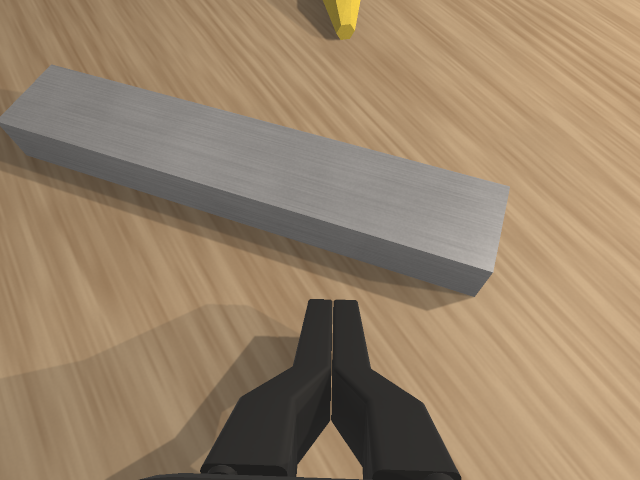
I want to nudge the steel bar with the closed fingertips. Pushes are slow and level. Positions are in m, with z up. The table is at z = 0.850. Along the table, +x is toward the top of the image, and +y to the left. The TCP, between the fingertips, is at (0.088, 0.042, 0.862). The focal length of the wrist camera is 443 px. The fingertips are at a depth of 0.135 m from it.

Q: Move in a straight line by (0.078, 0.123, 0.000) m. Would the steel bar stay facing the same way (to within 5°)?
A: Yes.
